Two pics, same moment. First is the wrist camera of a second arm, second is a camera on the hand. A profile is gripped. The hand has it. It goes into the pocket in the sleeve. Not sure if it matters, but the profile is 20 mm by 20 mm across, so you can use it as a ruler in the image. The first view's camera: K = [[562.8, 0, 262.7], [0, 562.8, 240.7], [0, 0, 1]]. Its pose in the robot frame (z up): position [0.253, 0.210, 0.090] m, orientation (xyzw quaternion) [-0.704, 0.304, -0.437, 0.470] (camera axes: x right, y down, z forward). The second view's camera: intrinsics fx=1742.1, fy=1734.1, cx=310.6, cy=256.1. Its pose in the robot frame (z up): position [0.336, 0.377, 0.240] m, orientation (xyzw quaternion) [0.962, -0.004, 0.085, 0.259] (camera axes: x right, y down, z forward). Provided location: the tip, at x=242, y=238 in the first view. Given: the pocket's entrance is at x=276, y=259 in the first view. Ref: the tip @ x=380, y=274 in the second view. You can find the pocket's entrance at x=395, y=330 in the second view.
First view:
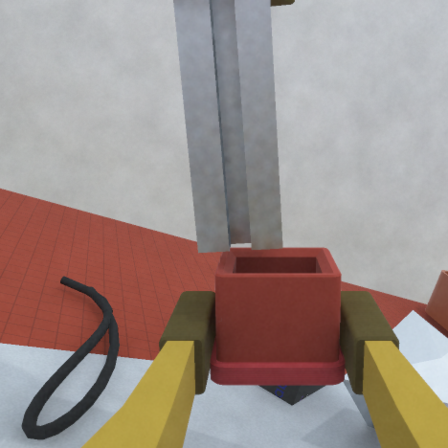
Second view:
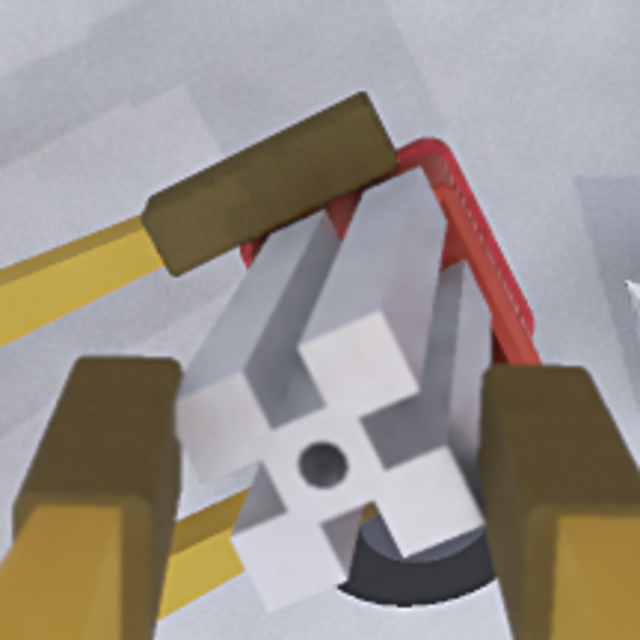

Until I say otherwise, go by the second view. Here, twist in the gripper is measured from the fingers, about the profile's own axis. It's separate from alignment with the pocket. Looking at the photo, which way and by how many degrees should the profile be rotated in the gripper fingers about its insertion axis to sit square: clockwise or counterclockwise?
clockwise, 27.4°

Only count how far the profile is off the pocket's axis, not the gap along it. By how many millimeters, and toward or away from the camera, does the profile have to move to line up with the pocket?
8.9 mm away from the camera.

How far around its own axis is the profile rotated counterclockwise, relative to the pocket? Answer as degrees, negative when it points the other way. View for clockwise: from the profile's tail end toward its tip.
-0.7

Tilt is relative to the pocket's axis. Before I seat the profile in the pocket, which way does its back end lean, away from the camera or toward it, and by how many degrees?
Toward the camera, by 1.7 degrees.

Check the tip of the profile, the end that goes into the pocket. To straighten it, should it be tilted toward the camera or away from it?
Toward the camera

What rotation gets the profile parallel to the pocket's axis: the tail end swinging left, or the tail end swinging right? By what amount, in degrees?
5.9° right
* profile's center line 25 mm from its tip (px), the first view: x=235, y=138
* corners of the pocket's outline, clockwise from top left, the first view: x=235, y=250, x=316, y=250, x=324, y=271, x=231, y=271
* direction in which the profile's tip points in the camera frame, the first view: [0.06, 0.95, 0.30]
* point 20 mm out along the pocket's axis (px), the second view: x=403, y=379
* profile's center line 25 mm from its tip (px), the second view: x=364, y=328
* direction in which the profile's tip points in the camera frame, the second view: [0.11, -0.22, 0.97]
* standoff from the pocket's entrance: 5.1 mm
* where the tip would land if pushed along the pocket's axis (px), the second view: x=379, y=264
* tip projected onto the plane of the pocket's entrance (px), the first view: x=242, y=257

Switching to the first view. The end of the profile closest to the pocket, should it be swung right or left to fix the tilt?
It should be swung left.

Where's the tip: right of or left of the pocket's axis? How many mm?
8.7 mm left

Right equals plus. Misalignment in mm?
-8.7 mm
